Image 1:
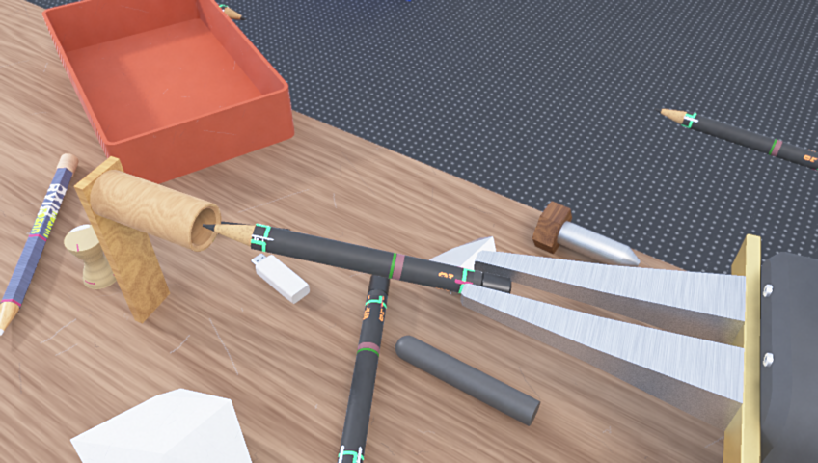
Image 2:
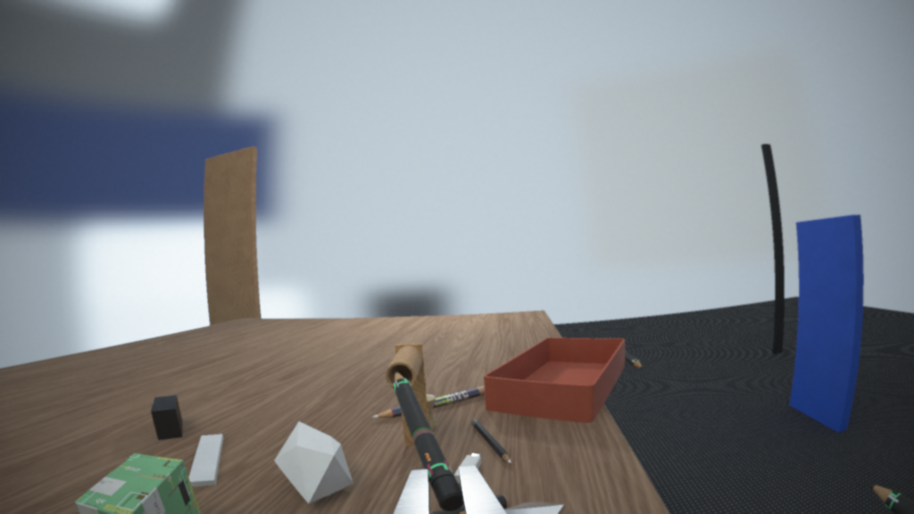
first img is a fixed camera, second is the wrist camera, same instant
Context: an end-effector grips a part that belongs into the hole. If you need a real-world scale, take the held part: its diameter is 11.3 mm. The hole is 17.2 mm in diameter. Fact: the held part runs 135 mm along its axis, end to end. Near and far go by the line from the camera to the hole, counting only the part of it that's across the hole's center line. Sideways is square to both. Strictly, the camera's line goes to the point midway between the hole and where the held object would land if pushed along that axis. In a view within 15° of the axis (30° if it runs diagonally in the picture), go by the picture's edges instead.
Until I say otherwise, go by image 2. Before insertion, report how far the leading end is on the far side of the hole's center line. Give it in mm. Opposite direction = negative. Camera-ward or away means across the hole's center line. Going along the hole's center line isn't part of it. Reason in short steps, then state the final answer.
Image 2: leading end at (396, 371), hole at (400, 376)
Image 1: leading end at (202, 225), hole at (205, 227)
Let g be the gap along the axis, d the offset away from image 2's camera, and s the offset to the right in image 2
s ≈ -4.4 mm
In image 2 it looks -2.0 mm out along the axis: 0.33 g + 0.94 d + 0.02 s = -2.0
In image 1 it looks -1.5 mm out along the axis: 0.84 g + 0.21 d + 0.5 s = -1.5
Solving: g = 1.5 mm, d = -2.6 mm
Answer: -2.6

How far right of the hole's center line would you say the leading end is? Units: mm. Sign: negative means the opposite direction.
-4.4
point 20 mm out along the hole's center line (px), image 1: (244, 241)
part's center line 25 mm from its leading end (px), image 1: (260, 237)
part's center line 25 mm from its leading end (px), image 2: (402, 387)
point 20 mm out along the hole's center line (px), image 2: (396, 385)
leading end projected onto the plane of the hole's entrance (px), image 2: (396, 371)
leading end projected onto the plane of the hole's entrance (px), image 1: (200, 224)

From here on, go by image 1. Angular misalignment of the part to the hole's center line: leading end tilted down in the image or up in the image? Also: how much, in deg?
8° down

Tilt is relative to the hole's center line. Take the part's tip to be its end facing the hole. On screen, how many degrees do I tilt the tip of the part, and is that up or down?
8°, up
